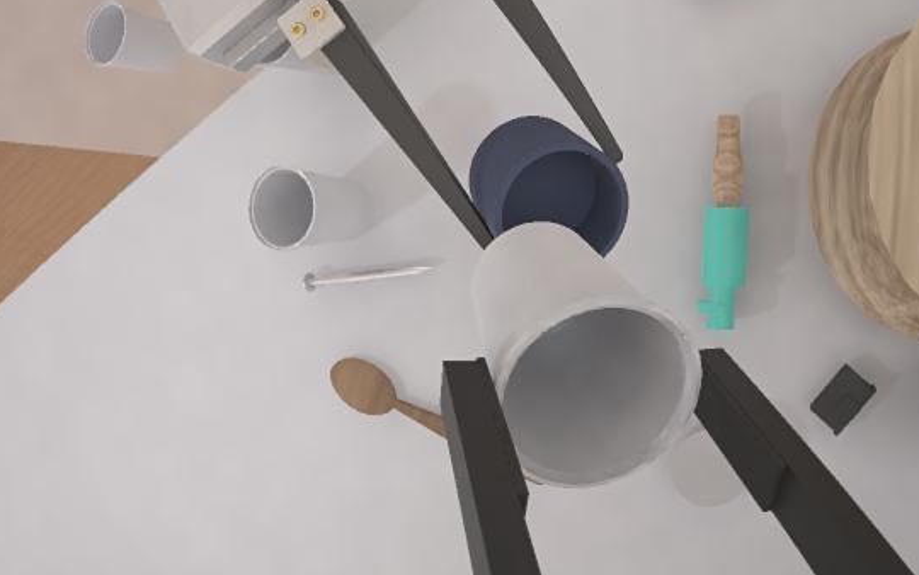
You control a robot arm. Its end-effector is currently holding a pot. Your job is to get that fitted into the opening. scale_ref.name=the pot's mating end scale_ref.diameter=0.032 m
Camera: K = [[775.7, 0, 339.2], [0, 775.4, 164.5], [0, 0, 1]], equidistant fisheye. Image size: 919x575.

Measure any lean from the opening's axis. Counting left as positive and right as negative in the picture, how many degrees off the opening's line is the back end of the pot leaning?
2°

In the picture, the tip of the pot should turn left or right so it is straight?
left

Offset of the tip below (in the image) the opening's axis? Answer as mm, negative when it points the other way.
9.4
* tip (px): (534, 282)
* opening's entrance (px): (563, 212)
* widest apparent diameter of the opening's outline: 127 px
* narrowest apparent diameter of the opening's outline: 113 px
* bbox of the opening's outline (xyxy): [502, 150, 621, 271]
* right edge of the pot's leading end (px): (595, 281)
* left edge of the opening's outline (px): (502, 213)
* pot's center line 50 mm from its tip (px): (592, 386)
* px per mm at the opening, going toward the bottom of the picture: 3.4
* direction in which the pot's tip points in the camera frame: [0.01, -0.26, 0.97]
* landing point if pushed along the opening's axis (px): (510, 245)
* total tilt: 2°
